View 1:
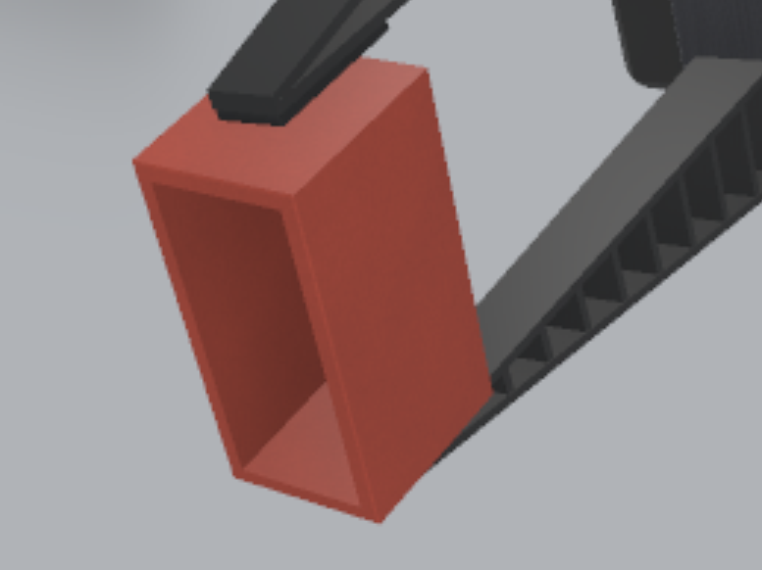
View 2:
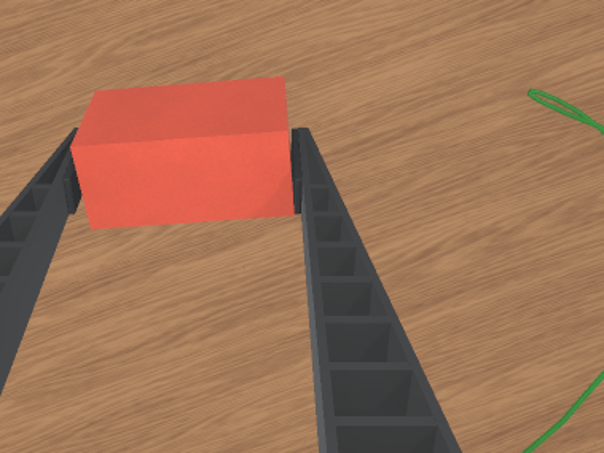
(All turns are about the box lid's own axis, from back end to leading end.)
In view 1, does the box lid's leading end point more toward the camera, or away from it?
Toward
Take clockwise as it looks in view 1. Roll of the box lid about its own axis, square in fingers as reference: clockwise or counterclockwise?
Clockwise
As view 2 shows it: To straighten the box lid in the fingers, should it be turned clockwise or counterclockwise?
Clockwise
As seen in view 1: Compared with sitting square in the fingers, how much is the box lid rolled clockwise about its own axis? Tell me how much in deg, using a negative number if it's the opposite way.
5
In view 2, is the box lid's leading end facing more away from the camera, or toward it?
Away
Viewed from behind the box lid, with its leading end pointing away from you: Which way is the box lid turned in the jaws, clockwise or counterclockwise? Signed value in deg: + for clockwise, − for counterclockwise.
-5
